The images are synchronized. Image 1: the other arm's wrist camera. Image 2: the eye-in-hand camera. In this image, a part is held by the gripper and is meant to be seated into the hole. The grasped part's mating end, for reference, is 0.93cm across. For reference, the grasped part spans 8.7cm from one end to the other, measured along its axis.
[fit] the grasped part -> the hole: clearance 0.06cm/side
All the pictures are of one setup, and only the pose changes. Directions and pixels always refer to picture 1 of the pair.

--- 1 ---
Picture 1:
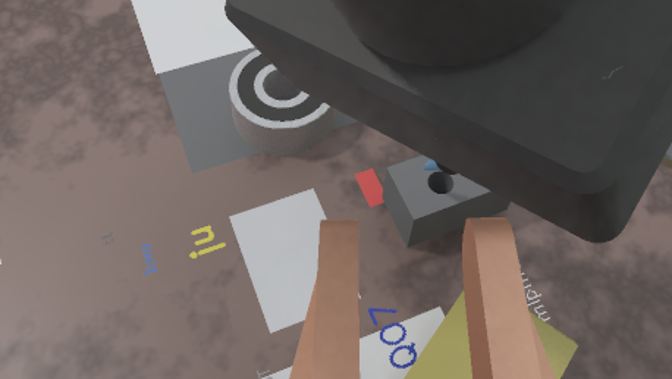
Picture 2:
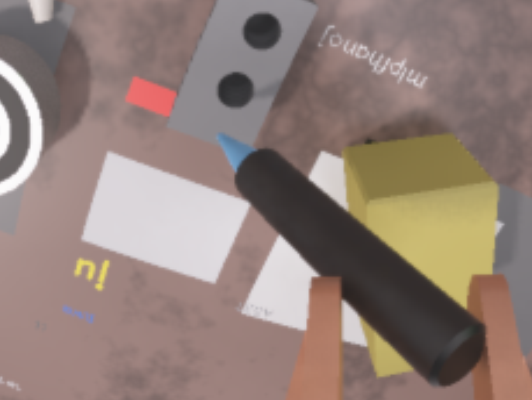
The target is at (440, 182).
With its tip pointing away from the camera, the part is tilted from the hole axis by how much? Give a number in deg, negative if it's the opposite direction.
+15.6
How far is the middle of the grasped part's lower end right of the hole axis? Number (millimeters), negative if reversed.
-7
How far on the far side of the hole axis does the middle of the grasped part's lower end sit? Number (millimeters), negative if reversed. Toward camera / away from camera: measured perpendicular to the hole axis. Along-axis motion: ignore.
-5
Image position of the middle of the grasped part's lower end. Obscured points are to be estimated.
(425, 167)
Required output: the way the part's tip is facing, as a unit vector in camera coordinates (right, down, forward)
[-0.32, 0.25, 0.92]
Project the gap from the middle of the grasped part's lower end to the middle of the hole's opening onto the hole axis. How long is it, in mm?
15 mm

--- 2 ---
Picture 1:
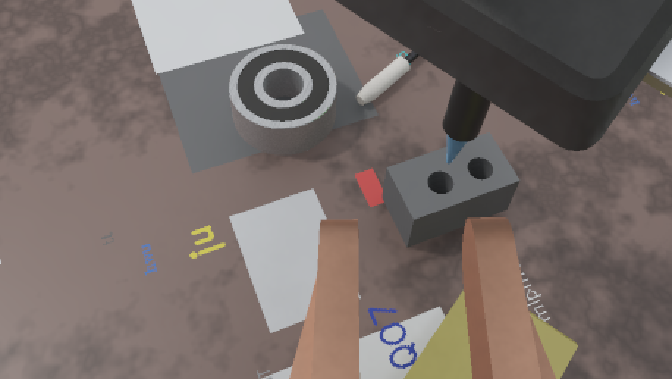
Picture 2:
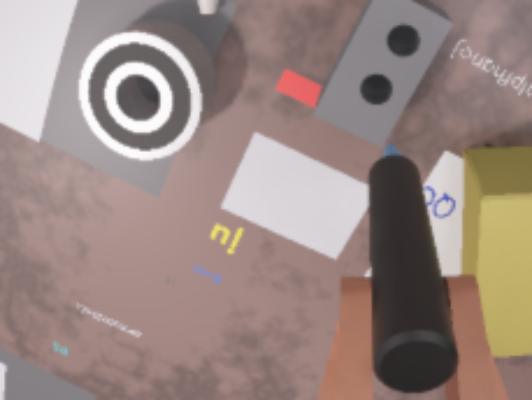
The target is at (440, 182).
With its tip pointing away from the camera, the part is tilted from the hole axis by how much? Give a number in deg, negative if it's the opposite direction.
-1.3
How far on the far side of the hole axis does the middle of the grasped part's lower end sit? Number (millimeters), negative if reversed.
-8
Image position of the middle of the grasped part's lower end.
(448, 161)
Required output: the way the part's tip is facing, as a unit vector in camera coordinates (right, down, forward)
[-0.09, 0.59, 0.80]
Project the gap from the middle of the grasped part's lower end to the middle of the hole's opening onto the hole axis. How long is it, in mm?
28 mm

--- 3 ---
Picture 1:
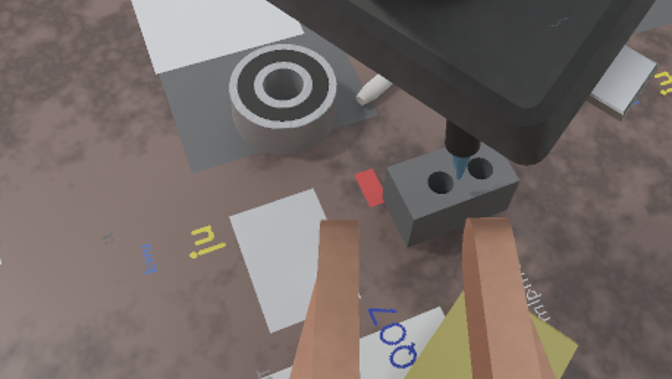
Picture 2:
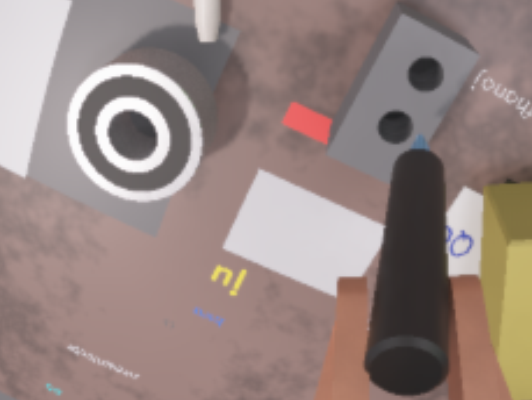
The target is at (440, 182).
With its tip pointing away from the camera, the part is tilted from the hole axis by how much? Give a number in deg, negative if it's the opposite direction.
-1.1
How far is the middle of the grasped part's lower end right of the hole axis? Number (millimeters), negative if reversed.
+6
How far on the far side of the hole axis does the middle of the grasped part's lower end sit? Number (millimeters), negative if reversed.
-1
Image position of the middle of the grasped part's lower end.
(459, 177)
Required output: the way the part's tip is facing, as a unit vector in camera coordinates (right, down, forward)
[0.05, 0.63, 0.78]
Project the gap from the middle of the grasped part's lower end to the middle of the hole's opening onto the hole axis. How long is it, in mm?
10 mm

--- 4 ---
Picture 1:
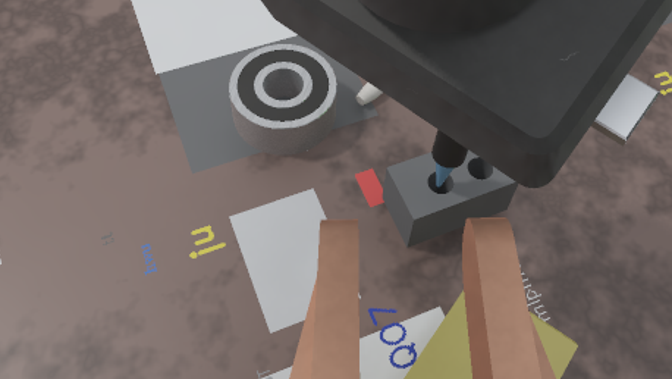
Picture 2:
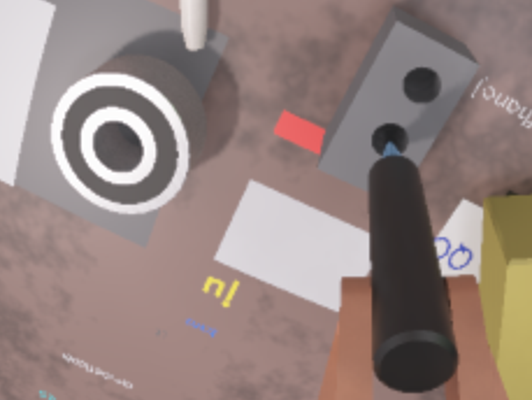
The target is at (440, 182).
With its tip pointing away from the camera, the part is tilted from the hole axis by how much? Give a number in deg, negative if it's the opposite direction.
-1.7
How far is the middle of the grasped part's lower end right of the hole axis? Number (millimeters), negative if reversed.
-1
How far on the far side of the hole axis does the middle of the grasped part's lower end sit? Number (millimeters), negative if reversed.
-1
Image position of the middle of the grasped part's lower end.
(438, 185)
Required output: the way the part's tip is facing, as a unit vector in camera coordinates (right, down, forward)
[-0.09, 0.60, 0.79]
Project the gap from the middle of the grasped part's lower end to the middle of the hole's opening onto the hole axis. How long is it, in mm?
0 mm

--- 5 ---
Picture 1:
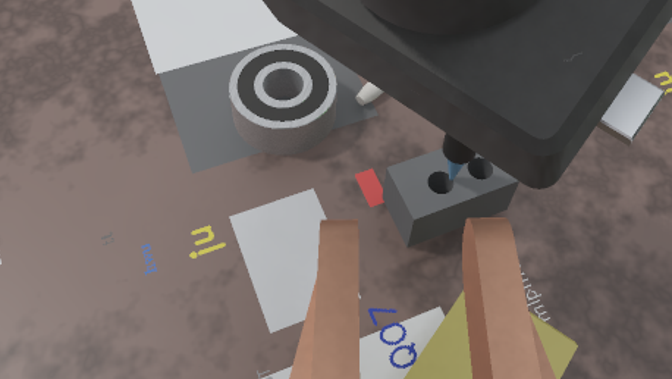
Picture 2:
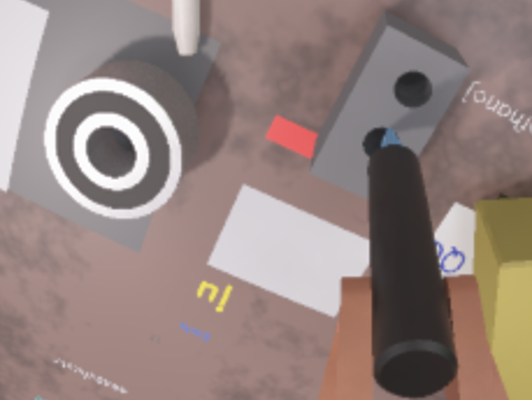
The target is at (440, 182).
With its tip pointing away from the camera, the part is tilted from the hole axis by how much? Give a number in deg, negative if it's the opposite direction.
+2.2
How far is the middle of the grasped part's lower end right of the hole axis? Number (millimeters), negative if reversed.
+4
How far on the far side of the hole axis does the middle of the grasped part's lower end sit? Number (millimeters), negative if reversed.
+3
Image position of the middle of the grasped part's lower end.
(451, 178)
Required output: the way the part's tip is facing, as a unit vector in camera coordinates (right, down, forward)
[-0.03, 0.56, 0.83]
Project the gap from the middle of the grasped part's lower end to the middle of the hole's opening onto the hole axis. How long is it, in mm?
1 mm
